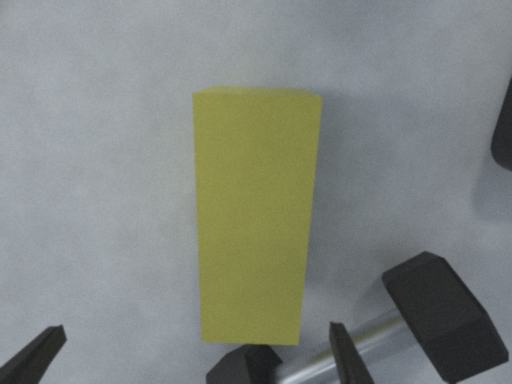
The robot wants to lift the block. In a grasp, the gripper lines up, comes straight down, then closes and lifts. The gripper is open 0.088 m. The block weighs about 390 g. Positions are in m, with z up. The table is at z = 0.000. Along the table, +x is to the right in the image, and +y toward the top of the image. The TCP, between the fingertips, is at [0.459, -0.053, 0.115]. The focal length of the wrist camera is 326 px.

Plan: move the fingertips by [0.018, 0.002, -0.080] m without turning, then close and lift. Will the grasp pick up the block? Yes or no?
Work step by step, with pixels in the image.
Open fingertips: [176, 222] and [333, 219]
Their height above the table: 0.035 m
Way in: clear.
The fingers overlap it by 0.029 m from their tips.
Width at the pads: 0.052 m
Once gripped, the pads press on it head-on.
Weight: about 390 g
Center of mass: [254, 210], 0.006 m horizontally from the middle of where it's gripped
The pads can hold that.
Answer: Yes

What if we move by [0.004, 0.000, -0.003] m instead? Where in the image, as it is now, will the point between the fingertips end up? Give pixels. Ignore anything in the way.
[209, 324]

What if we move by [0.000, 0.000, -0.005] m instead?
[198, 320]
